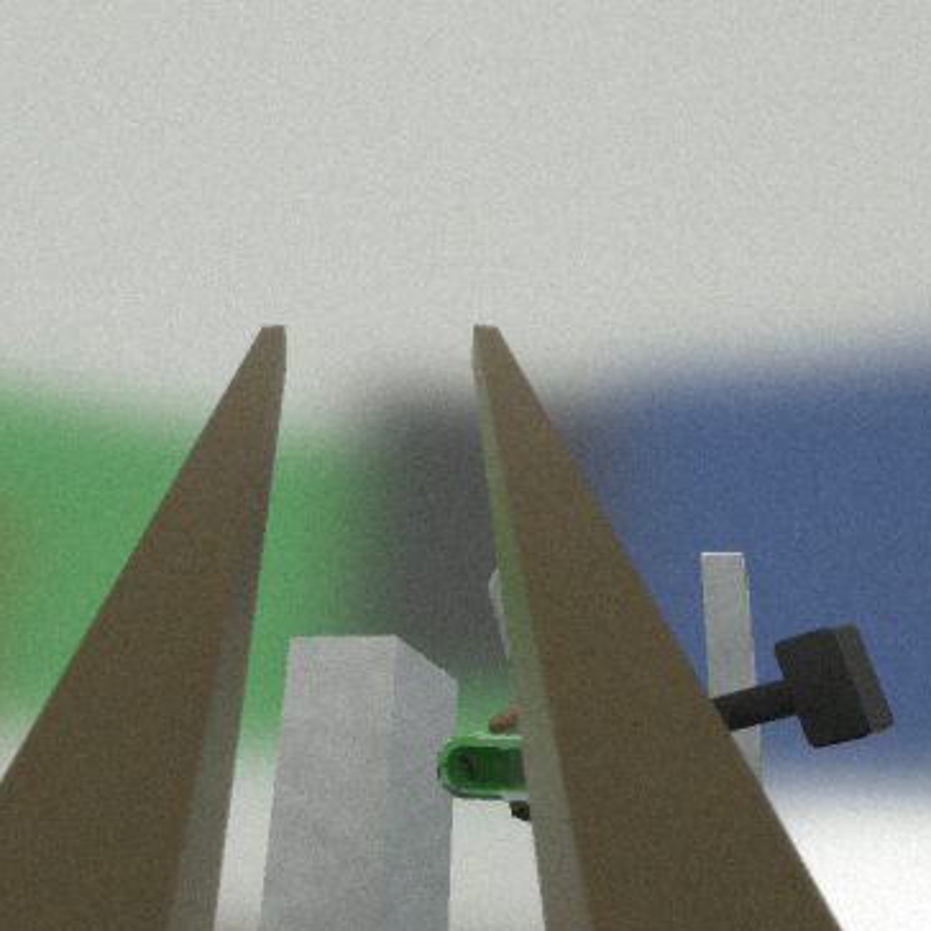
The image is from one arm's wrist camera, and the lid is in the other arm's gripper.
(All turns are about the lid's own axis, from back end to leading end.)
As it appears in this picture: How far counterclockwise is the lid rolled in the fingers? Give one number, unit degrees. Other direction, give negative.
-16.5

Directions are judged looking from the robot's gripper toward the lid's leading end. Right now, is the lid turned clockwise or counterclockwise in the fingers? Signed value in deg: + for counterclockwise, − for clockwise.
16.5
